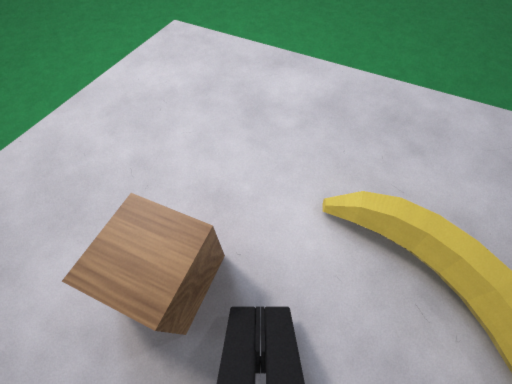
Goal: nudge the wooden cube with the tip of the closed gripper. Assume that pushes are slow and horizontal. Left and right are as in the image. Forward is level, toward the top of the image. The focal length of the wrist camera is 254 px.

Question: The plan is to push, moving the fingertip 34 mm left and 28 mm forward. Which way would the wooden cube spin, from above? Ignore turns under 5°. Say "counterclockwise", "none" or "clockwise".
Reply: counterclockwise

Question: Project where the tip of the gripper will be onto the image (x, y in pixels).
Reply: (203, 263)
